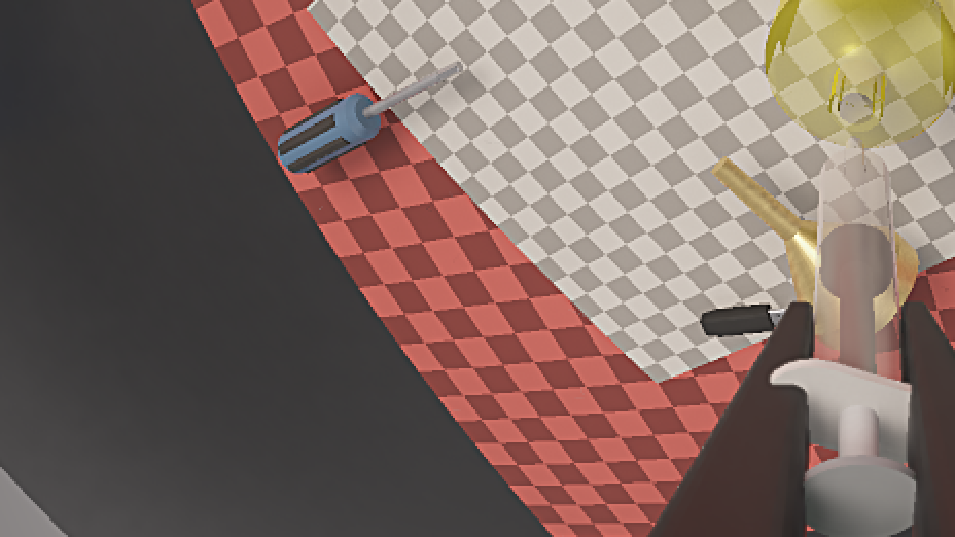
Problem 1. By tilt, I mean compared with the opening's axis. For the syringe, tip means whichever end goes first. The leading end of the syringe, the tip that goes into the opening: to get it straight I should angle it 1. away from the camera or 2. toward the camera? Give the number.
2
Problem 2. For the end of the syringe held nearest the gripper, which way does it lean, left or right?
right
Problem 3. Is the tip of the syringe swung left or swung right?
It's swung left.
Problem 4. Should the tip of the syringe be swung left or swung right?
It should be swung right.
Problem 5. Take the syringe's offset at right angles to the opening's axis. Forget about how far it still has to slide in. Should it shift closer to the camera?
Yes
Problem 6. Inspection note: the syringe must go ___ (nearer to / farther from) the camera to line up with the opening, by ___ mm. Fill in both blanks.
Nearer to, 3.8 mm
